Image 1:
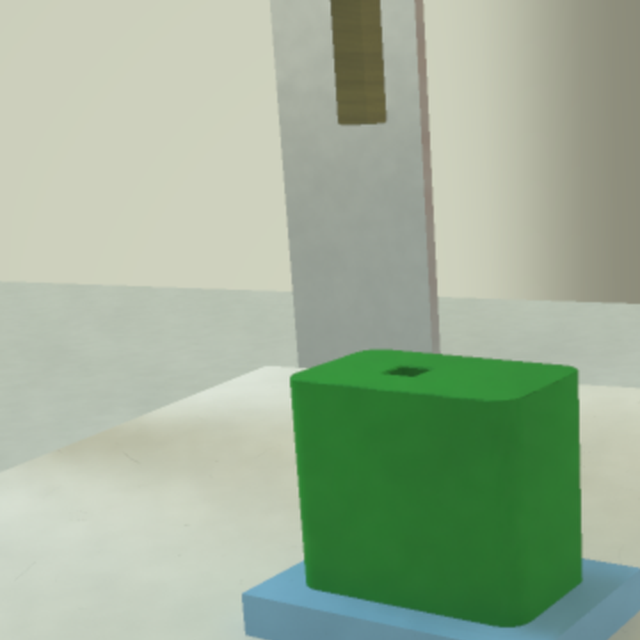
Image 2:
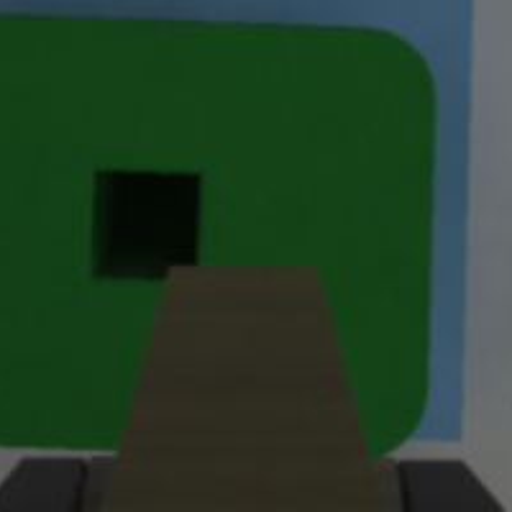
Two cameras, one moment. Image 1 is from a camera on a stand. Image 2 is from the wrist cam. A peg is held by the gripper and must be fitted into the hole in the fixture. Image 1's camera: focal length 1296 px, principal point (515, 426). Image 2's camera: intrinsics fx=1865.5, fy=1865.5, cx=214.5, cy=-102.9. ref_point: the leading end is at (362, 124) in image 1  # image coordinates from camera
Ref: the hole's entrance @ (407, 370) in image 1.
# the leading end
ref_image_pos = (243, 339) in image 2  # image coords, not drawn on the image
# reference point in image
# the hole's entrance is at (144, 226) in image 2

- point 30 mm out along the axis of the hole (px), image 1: (401, 267)
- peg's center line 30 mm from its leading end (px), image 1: (356, 11)
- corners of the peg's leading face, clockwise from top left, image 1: (340, 125), (358, 123), (384, 123), (367, 124)
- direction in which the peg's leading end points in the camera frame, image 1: [0.03, 0.97, 0.26]
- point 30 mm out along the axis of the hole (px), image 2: (126, 263)
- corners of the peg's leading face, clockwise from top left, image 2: (177, 272), (308, 273), (309, 406), (177, 405)
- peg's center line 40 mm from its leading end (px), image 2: (242, 495)
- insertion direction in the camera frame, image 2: [0.02, 0.07, 1.00]
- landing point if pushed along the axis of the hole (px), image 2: (243, 225)
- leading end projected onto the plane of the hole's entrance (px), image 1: (377, 368)
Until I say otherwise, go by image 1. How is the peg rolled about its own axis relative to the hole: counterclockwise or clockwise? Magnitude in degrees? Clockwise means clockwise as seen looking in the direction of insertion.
counterclockwise, 2 degrees
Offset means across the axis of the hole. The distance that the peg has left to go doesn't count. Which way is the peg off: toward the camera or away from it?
Away from the camera, 5.5 mm.
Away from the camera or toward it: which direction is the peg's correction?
Toward the camera.
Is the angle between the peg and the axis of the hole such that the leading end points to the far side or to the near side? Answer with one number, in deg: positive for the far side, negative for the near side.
0
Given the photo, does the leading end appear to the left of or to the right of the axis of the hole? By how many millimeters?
left, 8.7 mm
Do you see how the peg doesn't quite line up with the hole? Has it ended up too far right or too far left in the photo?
It's ended up too far left.
